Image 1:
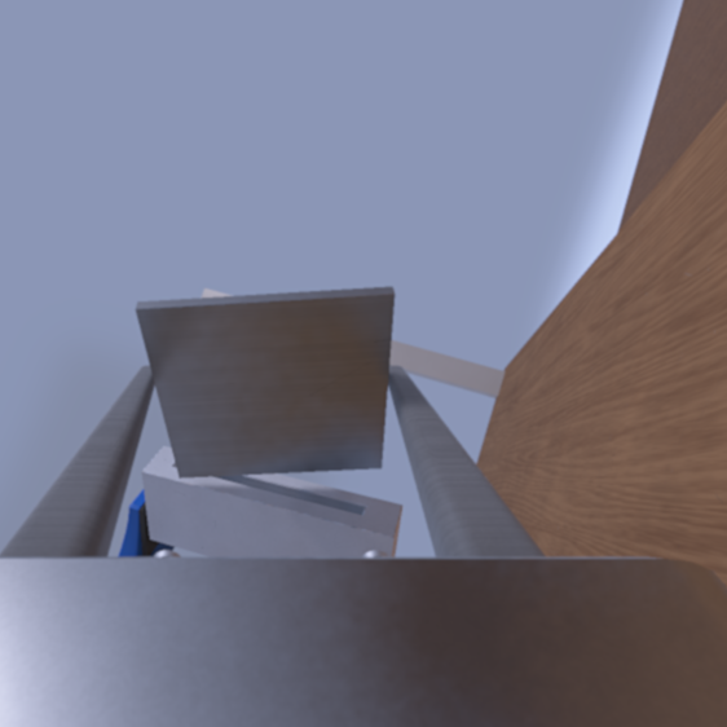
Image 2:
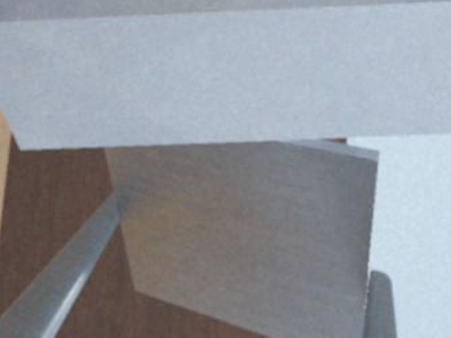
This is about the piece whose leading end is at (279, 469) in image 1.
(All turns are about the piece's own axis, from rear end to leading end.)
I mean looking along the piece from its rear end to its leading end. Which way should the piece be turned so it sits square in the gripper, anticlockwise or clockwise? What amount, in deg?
0°
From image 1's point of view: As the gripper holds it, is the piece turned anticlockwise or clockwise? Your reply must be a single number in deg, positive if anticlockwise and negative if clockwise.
0
